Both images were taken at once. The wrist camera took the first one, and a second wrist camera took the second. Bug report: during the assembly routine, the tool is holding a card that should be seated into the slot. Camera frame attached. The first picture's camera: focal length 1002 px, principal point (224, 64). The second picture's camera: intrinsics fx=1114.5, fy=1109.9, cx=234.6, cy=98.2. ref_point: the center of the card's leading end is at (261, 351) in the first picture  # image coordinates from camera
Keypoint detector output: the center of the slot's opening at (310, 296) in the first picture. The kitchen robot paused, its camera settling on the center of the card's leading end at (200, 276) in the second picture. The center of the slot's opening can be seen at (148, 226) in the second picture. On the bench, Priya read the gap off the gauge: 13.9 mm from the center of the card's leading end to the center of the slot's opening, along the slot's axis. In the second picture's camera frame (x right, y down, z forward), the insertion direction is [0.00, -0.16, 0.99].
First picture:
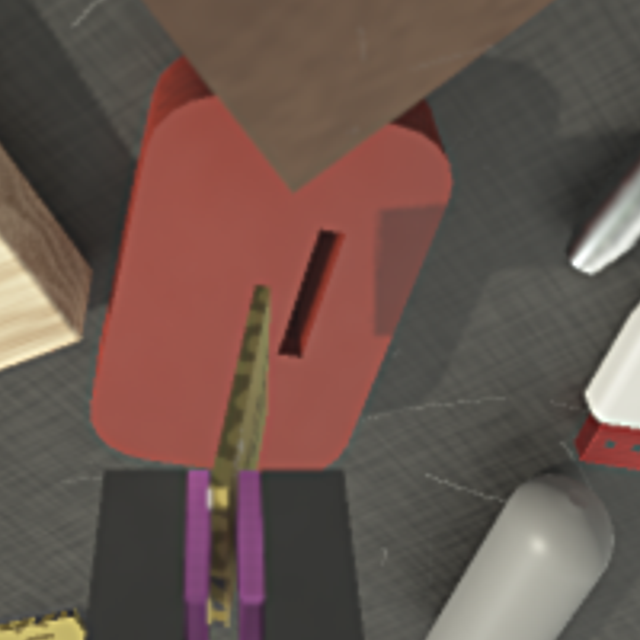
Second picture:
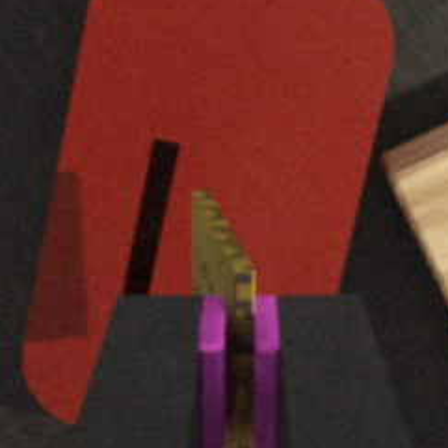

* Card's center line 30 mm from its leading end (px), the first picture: (221, 545)
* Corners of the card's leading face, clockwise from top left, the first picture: (255, 283), (271, 285), (266, 414), (252, 412)
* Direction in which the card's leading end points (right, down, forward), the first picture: [0.18, -0.47, 0.86]
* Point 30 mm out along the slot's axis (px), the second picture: (128, 295)
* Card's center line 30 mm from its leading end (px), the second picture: (241, 371)
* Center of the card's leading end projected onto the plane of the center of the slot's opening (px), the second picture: (203, 246)
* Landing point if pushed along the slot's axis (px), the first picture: (258, 281)
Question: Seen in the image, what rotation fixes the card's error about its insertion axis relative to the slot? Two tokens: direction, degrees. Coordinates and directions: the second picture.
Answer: clockwise 12
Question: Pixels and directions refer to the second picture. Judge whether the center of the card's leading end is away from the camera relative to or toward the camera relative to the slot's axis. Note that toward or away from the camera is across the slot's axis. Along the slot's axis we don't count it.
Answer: Away
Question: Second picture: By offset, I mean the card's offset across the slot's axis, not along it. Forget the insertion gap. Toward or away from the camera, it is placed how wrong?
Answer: Too far away from the camera
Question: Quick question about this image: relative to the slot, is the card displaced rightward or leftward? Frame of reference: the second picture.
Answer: It's displaced rightward.
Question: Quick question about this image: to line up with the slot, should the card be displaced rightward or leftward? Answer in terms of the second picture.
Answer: It should be displaced leftward.
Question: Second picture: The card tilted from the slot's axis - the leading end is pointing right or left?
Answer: Left
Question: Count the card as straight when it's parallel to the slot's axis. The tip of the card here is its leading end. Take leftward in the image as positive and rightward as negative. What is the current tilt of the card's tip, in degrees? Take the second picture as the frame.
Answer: 10°
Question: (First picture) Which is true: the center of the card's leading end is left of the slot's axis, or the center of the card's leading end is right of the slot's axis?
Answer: Left
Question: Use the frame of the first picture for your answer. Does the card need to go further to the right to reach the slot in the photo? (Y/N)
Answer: Y
